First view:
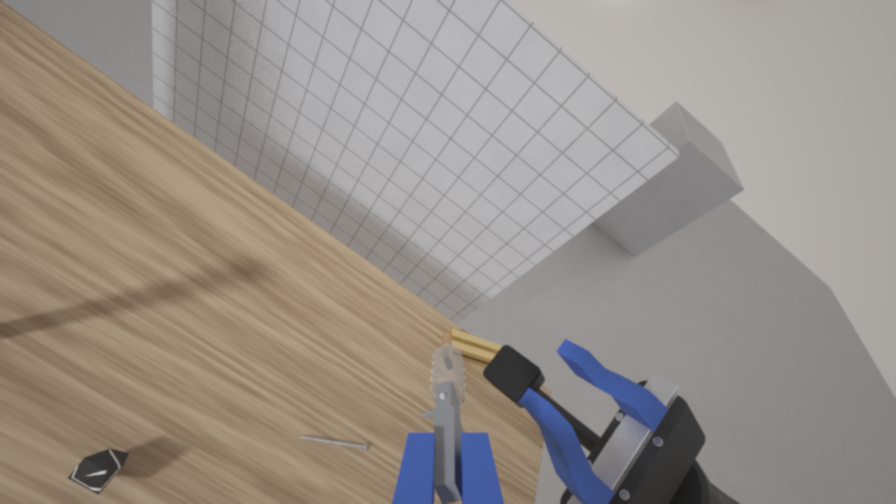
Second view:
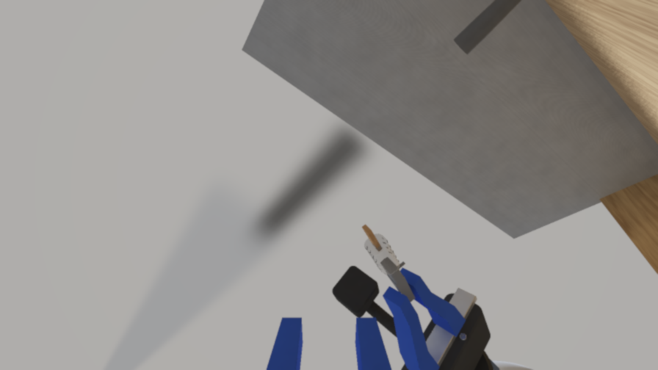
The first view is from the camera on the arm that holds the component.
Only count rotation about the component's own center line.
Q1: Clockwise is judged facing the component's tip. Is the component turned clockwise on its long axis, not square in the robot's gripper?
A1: yes
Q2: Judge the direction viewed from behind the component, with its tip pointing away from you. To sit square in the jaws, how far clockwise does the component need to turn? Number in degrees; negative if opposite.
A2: +17
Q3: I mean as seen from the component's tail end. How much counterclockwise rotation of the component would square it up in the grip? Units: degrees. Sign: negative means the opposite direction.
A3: -17
